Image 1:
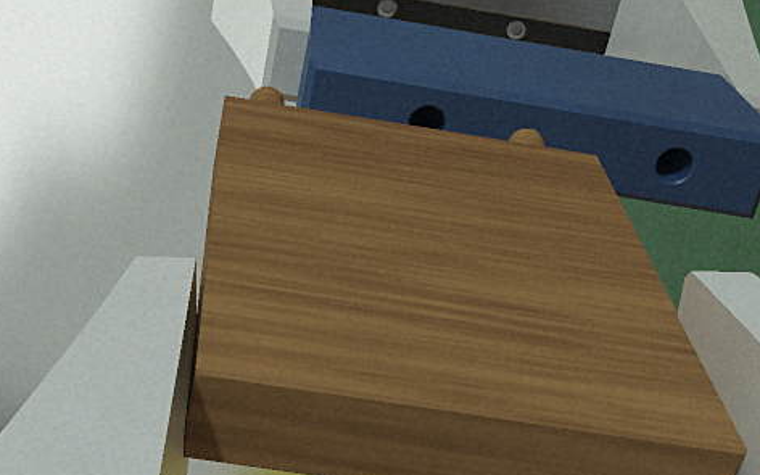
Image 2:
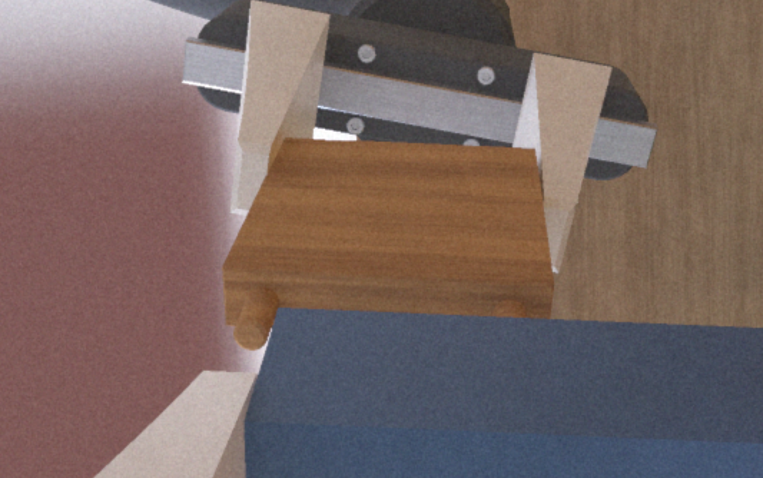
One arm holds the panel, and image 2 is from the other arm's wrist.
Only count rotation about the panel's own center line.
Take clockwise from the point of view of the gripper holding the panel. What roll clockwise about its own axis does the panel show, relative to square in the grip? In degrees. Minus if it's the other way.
8
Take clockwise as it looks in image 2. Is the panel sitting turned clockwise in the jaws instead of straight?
no
